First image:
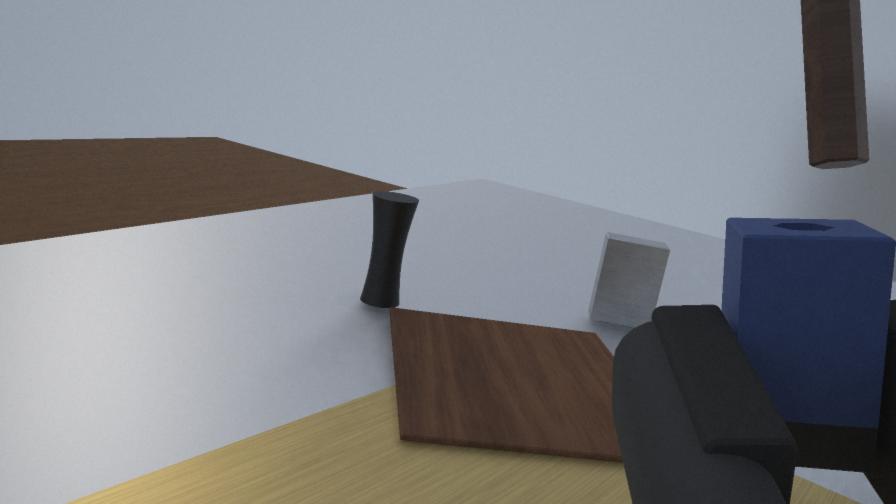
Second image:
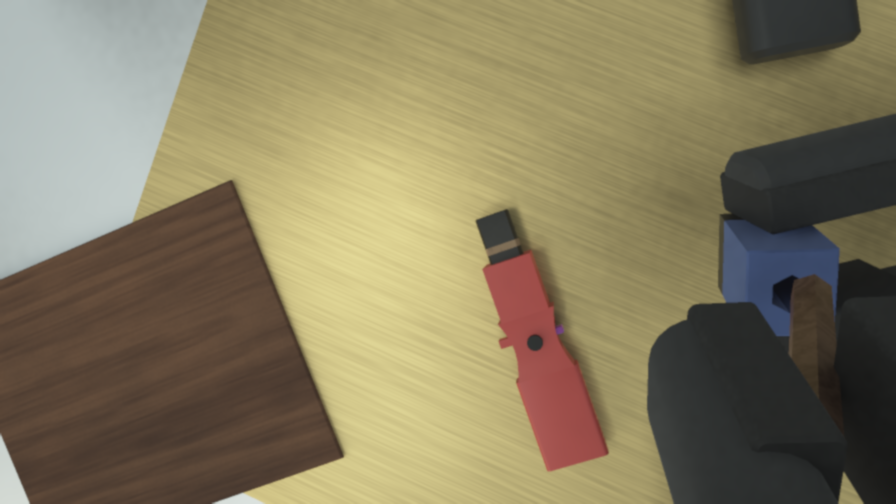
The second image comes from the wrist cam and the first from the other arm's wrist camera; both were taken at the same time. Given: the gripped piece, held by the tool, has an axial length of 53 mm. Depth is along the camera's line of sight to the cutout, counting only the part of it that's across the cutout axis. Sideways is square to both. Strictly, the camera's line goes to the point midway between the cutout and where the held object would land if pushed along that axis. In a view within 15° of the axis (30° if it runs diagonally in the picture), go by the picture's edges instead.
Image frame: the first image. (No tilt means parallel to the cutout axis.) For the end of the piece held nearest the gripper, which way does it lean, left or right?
left
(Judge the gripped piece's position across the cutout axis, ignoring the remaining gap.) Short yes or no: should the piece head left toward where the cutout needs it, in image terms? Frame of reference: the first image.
Yes
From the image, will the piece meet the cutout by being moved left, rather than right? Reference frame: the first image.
Yes
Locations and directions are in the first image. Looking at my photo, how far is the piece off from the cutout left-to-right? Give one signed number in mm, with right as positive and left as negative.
+3.7 mm
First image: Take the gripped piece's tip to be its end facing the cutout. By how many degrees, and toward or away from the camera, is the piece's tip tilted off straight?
13 degrees, toward the camera.
